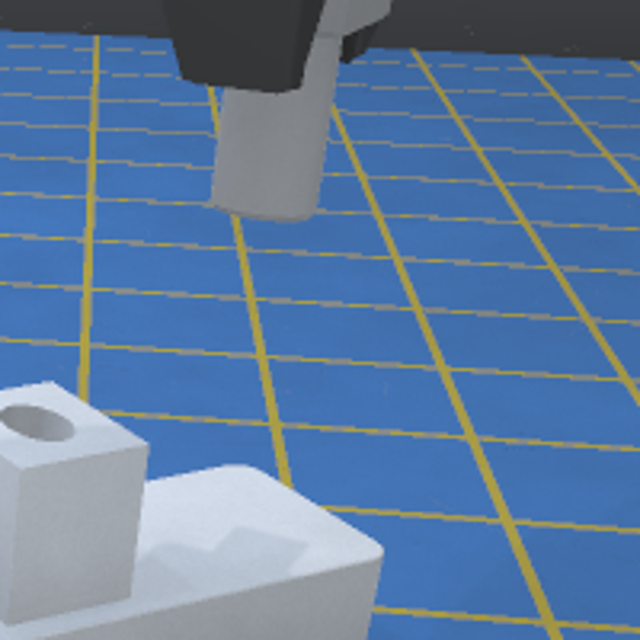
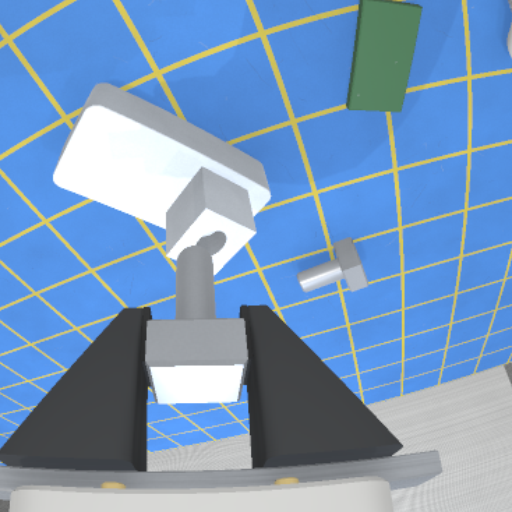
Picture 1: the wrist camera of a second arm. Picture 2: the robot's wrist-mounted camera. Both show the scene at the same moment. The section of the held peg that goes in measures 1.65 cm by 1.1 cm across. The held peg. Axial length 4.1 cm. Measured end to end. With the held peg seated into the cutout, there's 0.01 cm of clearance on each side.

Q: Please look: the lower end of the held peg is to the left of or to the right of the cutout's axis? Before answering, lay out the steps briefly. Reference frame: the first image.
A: Leading end at (261, 213), cutout at (37, 422)
Gap along the axis ≈ 38.9 mm
Pushed straight in, it lands at (226, 447)
Its miss has a component of 191.3 px to the right
Scale that way ≈ 6.02 px/mm
Offset = 191.3 / 6.02 = 31.8 mm
=> Right

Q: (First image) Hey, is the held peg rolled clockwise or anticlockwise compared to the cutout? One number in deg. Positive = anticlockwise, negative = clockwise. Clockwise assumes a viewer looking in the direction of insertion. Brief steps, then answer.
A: Across its leading end, its midline runs from (217, 206) to (306, 219)
Matched to the cutout, that would run from (233, 202) to (290, 224)
So it's rolled about 33° anticlockwise
=> 33

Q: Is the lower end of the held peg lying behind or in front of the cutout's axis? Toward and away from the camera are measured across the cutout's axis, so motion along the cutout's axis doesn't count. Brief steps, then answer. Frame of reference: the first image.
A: The first image: leading end at (261, 213), cutout at (37, 422)
The second image: leading end at (194, 262), cutout at (210, 244)
Let g be the gap along the axis, d the offset away from the first image's camera, and s the offset to the right in the first image
s ≈ 31.8 mm
In the first image it looks 34.1 mm out along the axis: 0.92 g + 0.38 d - 0.02 s = 34.1
In the second image it looks -5.2 mm across the axis (right is positive): -0.97 d - 0.26 s = -5.2
Solving: g = 39.1 mm, d = -3.2 mm
=> In front
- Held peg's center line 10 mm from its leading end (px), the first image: (270, 146)
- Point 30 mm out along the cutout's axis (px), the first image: (52, 248)
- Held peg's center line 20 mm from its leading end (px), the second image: (195, 317)
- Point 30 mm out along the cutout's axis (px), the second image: (216, 301)
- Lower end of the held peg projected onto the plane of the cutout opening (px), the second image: (190, 185)

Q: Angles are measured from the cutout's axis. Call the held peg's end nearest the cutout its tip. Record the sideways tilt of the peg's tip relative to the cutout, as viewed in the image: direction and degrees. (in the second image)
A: Right, 2°

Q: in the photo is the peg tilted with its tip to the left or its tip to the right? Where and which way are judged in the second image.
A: right
